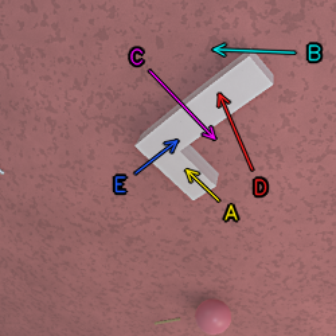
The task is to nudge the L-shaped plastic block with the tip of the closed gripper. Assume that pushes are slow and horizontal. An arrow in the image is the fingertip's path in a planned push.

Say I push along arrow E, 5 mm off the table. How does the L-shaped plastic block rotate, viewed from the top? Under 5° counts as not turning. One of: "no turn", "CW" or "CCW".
no turn
